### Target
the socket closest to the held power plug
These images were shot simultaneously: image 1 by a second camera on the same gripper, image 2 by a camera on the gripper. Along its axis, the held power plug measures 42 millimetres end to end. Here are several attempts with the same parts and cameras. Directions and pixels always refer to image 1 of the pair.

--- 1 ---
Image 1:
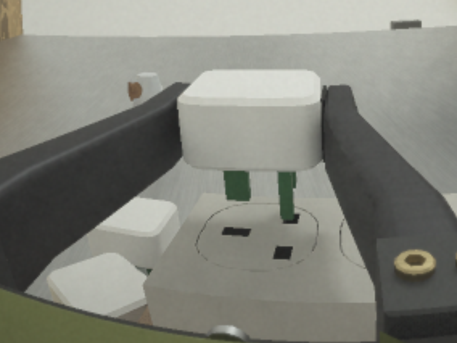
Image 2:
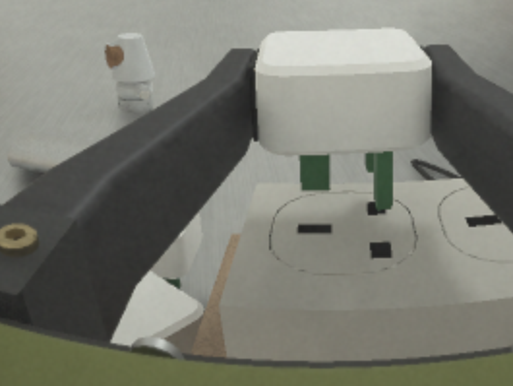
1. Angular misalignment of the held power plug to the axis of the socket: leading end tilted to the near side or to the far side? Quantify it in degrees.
1 degree to the far side
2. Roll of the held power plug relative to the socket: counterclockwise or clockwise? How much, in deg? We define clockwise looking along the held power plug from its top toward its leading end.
4 degrees counterclockwise
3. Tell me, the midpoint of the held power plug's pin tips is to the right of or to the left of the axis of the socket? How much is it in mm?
2 mm right
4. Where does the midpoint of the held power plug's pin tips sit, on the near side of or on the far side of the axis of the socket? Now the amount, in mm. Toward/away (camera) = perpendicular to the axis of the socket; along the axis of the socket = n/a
8 mm to the far side
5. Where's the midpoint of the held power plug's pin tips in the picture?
[261, 199]
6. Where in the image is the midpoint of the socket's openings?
[258, 233]
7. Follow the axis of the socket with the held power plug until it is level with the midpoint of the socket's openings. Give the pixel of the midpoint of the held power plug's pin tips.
[263, 221]

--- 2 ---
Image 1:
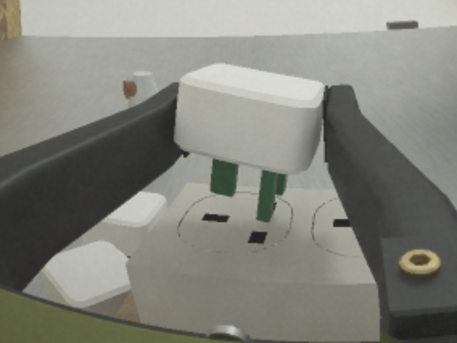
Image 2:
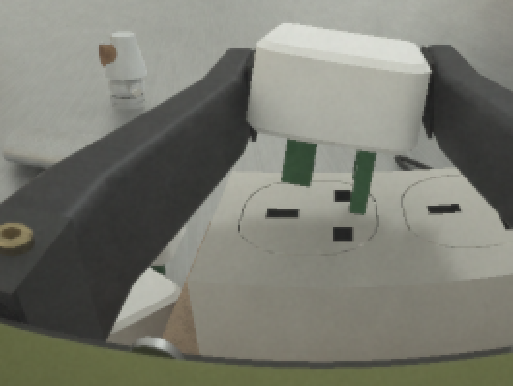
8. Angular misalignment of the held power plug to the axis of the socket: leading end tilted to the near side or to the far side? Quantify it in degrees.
1 degree to the near side
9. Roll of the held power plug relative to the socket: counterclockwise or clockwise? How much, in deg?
3 degrees clockwise
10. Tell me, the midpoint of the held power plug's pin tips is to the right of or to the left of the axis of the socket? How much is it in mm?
3 mm right
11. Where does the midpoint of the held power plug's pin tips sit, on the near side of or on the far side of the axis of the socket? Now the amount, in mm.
5 mm to the near side
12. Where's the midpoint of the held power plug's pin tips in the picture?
[244, 198]
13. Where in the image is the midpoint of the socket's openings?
[236, 219]
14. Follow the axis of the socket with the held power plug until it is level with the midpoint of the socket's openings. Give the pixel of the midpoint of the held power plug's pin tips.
[246, 225]
